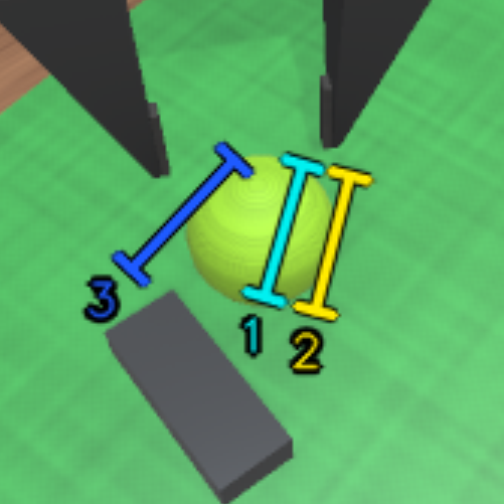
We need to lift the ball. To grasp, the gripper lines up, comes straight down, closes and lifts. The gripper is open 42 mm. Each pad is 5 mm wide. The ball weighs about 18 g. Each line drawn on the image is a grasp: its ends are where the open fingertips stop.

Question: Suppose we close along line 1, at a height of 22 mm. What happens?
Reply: It's held firmly, and lifts cleanly.
